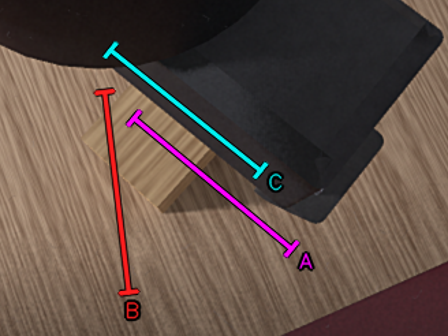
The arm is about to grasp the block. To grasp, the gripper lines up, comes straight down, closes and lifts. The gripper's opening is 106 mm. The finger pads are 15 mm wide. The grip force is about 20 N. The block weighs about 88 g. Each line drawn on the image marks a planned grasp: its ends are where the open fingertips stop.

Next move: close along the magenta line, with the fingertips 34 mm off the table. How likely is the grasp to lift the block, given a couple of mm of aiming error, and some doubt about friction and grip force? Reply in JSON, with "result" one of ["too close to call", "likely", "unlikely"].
{"result": "unlikely"}
